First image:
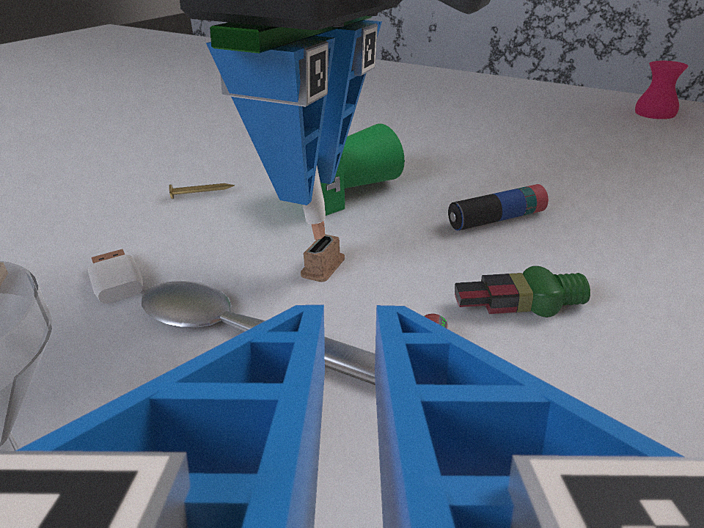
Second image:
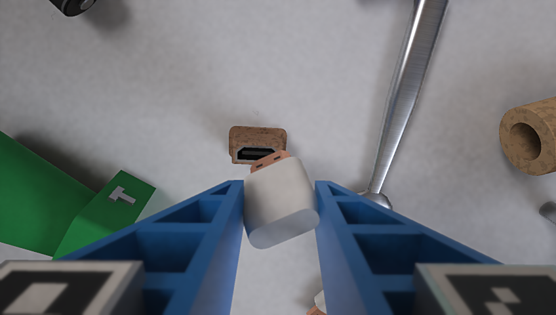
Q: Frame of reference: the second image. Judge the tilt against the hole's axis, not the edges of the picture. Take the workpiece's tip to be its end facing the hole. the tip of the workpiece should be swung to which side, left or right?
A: right
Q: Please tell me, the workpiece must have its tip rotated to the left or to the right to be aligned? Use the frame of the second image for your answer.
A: To the right.
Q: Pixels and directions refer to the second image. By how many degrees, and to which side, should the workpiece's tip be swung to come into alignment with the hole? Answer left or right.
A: 4 degrees, right
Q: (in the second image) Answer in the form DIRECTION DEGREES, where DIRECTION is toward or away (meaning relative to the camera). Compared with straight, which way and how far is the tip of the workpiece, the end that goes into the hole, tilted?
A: toward 6
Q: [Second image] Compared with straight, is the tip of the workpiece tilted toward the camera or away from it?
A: The tip is tilted 6° toward the camera.
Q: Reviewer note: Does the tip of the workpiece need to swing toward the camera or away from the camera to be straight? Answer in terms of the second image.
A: The tip needs to swing 6° away from the camera.
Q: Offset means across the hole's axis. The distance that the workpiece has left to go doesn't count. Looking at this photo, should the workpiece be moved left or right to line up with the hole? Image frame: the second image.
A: It should be moved left.
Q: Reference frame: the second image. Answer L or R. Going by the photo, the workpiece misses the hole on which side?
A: R
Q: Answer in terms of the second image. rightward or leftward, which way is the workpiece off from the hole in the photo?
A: rightward
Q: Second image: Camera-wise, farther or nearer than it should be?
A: Nearer
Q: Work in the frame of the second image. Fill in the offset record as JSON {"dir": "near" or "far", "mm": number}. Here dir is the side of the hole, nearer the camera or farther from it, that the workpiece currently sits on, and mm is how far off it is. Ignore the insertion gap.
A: {"dir": "near", "mm": 1}
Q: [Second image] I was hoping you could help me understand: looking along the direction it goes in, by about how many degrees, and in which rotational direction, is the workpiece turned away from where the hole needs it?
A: 28° counterclockwise
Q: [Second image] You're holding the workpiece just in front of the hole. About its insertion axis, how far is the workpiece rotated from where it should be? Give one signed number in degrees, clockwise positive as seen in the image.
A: -28°
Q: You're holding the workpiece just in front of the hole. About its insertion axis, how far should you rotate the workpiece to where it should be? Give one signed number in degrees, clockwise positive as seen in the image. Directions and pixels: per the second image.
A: +28°
